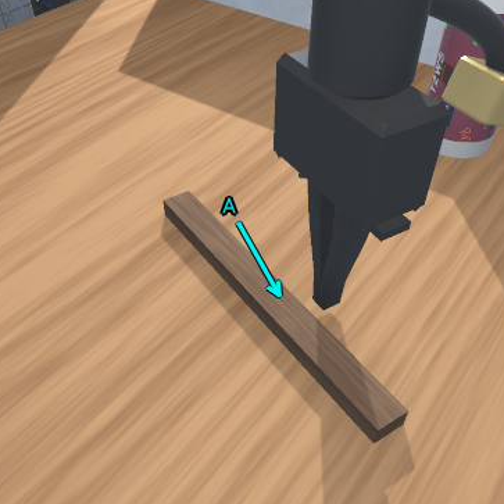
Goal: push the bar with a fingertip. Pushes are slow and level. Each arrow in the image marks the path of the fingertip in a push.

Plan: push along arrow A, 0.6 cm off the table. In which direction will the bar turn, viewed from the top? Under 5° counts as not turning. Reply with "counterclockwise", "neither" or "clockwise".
neither
